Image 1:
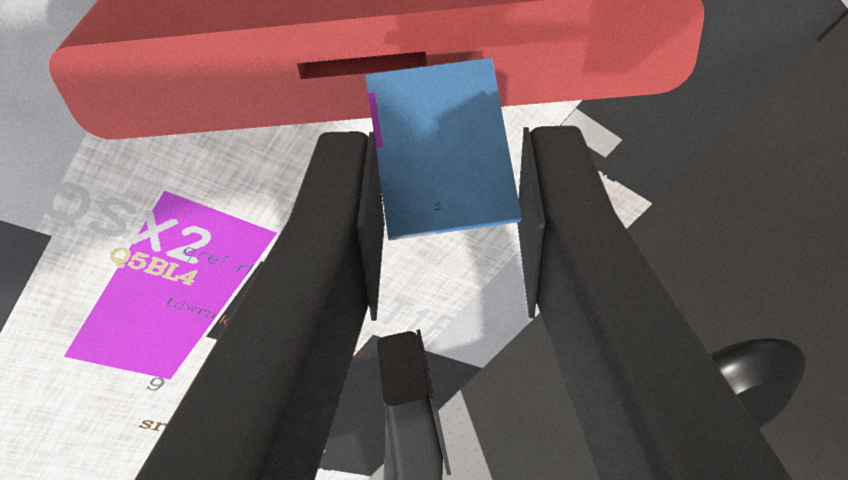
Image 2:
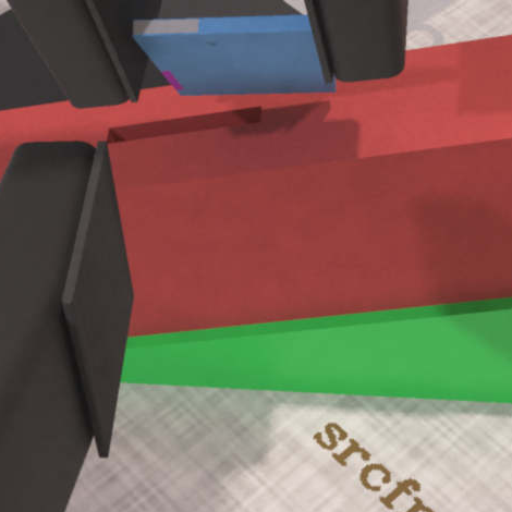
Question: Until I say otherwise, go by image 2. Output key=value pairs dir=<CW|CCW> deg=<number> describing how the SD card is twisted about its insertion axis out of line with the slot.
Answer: dir=CW deg=4
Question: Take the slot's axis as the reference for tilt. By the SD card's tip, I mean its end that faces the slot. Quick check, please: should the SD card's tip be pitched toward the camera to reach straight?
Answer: Yes
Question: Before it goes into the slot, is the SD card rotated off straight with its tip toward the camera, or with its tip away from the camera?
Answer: It's rotated with its tip away from the camera.
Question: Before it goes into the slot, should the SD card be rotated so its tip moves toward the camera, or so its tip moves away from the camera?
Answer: It should be rotated so its tip moves toward the camera.
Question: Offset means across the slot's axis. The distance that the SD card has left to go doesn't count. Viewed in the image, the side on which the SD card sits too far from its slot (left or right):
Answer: Right
